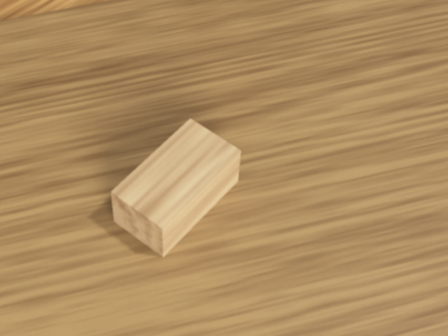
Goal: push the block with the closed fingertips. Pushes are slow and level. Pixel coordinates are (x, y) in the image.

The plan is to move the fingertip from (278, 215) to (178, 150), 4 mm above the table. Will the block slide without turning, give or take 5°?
No

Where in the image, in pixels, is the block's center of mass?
(177, 186)
